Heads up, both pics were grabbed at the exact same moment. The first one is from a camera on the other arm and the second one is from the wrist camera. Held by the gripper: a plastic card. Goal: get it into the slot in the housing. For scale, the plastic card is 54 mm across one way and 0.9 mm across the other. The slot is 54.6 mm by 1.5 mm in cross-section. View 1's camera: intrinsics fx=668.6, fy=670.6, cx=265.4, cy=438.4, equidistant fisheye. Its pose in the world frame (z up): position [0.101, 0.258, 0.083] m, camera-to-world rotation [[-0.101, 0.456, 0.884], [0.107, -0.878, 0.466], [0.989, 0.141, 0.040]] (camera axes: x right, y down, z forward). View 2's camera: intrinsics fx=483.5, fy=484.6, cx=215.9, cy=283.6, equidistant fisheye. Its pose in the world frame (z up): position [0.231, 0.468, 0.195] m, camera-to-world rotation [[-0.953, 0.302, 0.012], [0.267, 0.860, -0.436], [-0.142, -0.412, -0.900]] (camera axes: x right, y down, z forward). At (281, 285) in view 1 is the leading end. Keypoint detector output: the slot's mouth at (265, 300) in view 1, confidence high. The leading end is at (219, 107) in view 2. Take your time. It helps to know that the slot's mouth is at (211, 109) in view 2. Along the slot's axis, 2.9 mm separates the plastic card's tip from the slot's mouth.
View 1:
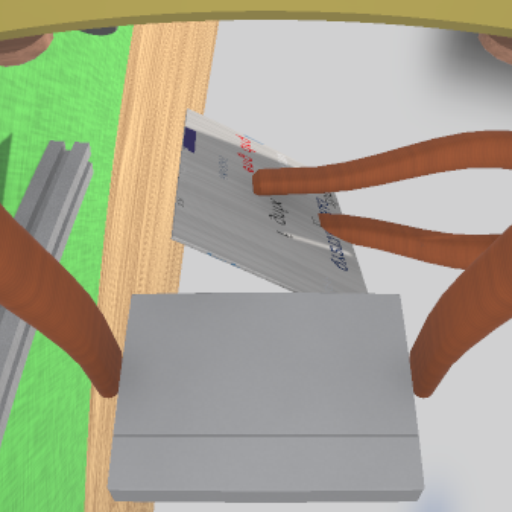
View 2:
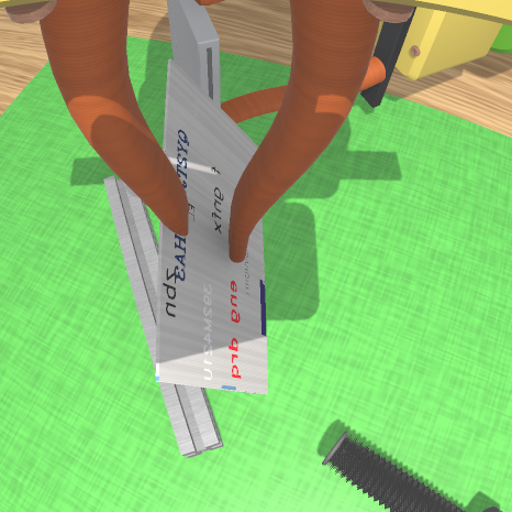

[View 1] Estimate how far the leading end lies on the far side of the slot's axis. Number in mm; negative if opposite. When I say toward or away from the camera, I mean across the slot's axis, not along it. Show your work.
View 1: leading end at (281, 285), slot at (265, 300)
View 2: leading end at (219, 107), slot at (211, 109)
Let g be the gap along the axis, d the offset away from view 1's camera, and s the offset to the right in view 1
s ≈ 3.6 mm
In view 1 it looks 3.3 mm out along the axis: 0.78 g - 0.63 d + 0.01 s = 3.3
In view 2 it looks 2.4 mm across the axis (right is positive): -0.97 d + 0.23 s = 2.4
Solving: g = 2.9 mm, d = -1.6 mm
Answer: -1.6

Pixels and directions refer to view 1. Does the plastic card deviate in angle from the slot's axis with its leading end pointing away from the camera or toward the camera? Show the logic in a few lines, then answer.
Leading end at (281, 285)
50 mm back along its center line: (267, 189)
If it were straight, that would be at (279, 148)
The difference has a component of 36.9 px away from the camera
At about 2.71 px/mm, that's 36.9 / 2.71 = 13.6 mm
Its rear end leans asin(13.6 / 50) = 16° that way, so its leading end points toward the camera
Answer: toward

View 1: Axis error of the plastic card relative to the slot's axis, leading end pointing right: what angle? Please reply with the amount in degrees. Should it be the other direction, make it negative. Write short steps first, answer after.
Leading end at (281, 285)
50 mm back along its center line: (267, 189)
If it were straight, that would be at (279, 148)
The difference has a component of 12.0 px left
At about 3.61 px/mm, that's 12.0 / 3.61 = 3.3 mm
Its rear end leans asin(3.3 / 50) = 4° that way, so its leading end points right
Answer: 4

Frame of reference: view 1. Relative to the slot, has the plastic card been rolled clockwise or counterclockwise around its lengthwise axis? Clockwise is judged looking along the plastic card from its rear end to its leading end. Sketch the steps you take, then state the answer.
Across its leading end, its midline runs from (177, 240) to (373, 328)
Matched to the slot, that would run from (167, 291) to (393, 282)
So it's rolled about 30° counterclockwise
Answer: counterclockwise

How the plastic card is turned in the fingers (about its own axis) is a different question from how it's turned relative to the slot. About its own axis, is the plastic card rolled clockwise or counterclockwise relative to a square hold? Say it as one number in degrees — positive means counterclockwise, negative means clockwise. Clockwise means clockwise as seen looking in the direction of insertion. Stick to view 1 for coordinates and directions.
31
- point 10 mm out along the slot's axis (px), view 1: (265, 267)
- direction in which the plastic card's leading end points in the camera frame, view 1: [0.06, 0.73, -0.68]
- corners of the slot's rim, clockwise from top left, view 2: (206, 50), (211, 49), (215, 155), (211, 156)
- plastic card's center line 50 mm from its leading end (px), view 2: (220, 255)
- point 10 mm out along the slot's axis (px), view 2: (220, 132)
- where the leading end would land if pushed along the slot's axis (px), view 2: (216, 101)
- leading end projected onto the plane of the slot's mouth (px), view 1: (282, 295)
